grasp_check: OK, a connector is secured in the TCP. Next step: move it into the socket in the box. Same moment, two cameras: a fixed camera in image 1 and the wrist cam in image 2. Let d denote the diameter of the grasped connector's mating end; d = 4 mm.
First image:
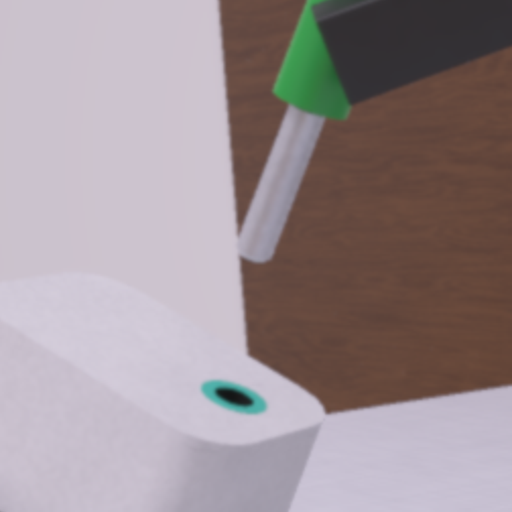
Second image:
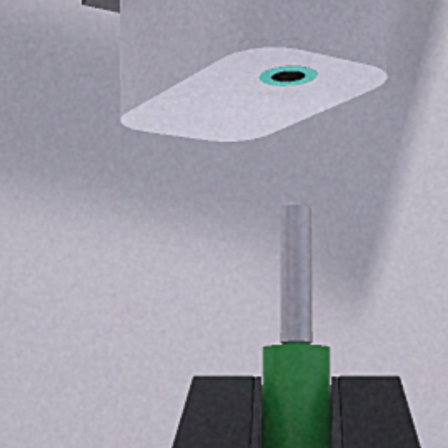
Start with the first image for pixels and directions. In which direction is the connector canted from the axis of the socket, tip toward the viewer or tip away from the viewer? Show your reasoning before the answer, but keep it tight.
If it were straight, the connector would be seen about 71° from end-on
It's seen about 75° from end-on
Its back end leans 75 - 71 = 4° away from the viewer, so its tip points toward the viewer
Final answer: Toward
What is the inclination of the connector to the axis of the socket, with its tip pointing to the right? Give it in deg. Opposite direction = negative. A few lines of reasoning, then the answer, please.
Tip at (251, 256)
20 mm back along its center line: (316, 87)
If it were straight, that would be at (312, 88)
The difference has a component of 3.1 px to the right
At about 9.5 px/mm, that's 3.1 / 9.5 = 0.3 mm
Its back end leans asin(0.3 / 20) = 1° that way, so its tip points to the left
Final answer: -1
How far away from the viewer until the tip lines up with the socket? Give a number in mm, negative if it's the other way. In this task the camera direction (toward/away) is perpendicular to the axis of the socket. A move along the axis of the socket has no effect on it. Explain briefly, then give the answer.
The first image: tip at (251, 256), socket at (234, 397)
The second image: tip at (296, 203), socket at (288, 76)
Let g be the gap along the axis, d the offset away from the first image's camera, and s the offset to the right in the first image
s ≈ -3.5 mm
In the first image it looks 14.8 mm out along the axis: 0.92 g + 0.38 d = 14.8
In the second image it looks 0.0 mm across the axis (right is positive): -0.99 d + 0.14 s = 0.0
Solving: g = 16.3 mm, d = -0.5 mm
Final answer: 0.5
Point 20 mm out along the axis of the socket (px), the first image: (294, 234)
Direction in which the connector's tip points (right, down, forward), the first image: [-0.38, 0.91, 0.15]
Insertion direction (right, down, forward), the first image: [-0.37, 0.90, 0.22]
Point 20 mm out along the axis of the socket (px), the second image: (298, 228)
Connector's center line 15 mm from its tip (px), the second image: (296, 322)
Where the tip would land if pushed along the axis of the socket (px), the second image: (288, 84)
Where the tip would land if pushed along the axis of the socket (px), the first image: (203, 388)
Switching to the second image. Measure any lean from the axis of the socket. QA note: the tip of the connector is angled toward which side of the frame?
Right
